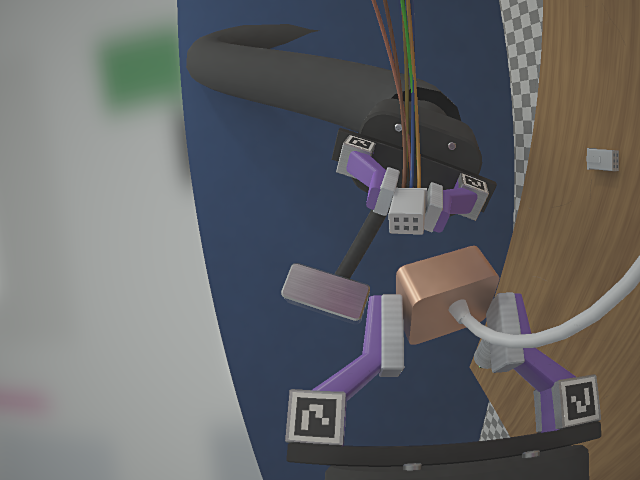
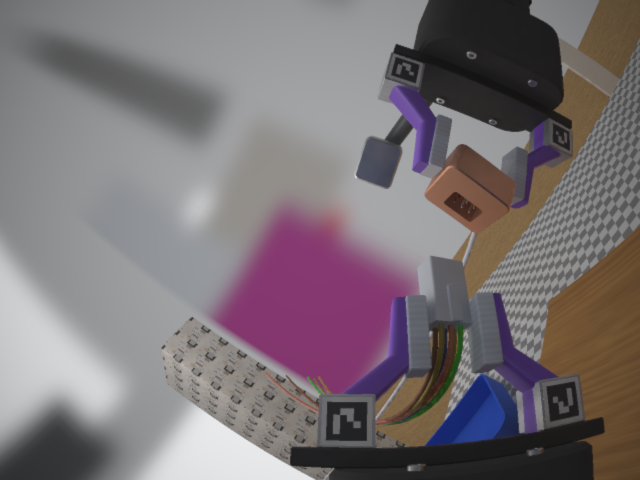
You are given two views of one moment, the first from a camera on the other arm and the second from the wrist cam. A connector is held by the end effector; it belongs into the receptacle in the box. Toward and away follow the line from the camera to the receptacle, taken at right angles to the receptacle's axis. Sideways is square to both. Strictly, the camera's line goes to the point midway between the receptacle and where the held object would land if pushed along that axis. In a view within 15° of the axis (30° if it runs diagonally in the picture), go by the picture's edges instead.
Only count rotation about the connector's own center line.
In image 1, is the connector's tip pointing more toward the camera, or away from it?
toward
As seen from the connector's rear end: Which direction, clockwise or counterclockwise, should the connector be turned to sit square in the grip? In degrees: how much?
counterclockwise, 20°
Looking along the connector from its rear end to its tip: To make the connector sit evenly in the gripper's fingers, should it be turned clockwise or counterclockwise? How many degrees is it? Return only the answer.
counterclockwise, 20°
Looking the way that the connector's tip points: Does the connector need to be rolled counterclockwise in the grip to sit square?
yes
